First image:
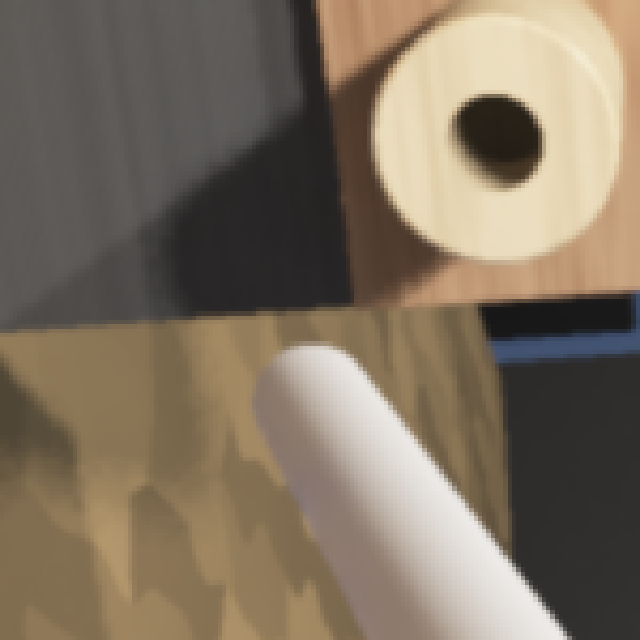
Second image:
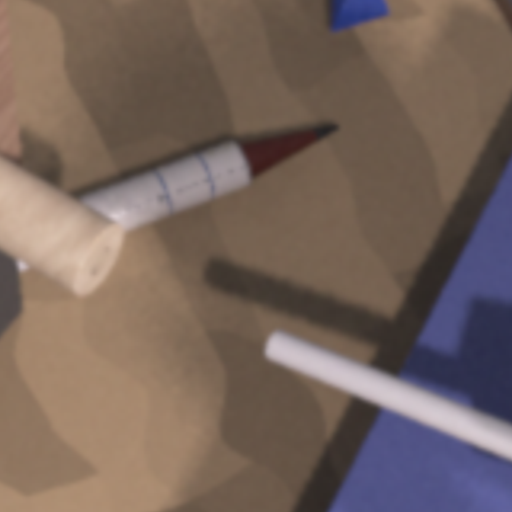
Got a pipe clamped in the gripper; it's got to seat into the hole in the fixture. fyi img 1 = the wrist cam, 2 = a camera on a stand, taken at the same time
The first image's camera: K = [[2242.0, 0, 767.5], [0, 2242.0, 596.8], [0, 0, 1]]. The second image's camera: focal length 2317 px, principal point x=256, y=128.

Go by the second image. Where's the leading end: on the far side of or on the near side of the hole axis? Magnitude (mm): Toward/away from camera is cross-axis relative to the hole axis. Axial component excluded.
12.1 mm to the far side
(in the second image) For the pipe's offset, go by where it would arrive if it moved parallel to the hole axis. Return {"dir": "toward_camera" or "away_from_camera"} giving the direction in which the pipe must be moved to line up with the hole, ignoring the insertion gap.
{"dir": "toward_camera"}
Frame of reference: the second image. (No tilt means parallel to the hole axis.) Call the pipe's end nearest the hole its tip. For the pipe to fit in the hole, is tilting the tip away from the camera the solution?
No
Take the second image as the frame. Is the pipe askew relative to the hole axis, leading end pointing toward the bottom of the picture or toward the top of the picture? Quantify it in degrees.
7° down
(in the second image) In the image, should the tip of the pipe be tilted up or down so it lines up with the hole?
up
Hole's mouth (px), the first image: x=495, y=143
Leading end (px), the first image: x=311, y=402
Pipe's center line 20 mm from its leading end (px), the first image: x=366, y=488
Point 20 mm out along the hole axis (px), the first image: x=477, y=185
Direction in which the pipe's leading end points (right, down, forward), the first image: [-0.32, -0.30, 0.90]
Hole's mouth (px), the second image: x=100, y=260
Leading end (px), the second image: x=275, y=344
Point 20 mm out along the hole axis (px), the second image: x=173, y=304
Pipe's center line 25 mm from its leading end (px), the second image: x=368, y=383
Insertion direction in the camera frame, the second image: [-0.83, -0.46, 0.30]
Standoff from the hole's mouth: 41.7 mm
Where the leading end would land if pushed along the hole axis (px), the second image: x=123, y=255
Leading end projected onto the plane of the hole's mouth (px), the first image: x=387, y=265
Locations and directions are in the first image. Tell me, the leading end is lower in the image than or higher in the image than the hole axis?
Lower
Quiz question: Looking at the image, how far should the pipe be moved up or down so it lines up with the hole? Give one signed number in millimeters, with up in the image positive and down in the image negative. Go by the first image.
+9.3 mm
